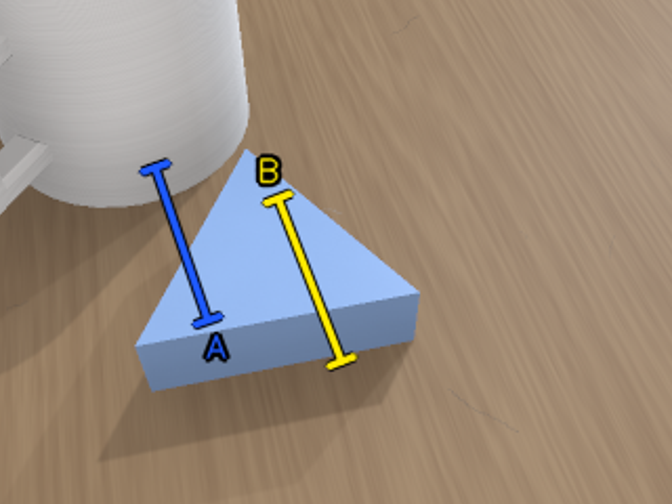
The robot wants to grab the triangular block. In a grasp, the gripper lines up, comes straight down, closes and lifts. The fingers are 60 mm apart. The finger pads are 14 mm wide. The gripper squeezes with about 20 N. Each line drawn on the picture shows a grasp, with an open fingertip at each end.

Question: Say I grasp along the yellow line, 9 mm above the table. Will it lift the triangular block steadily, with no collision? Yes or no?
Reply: No
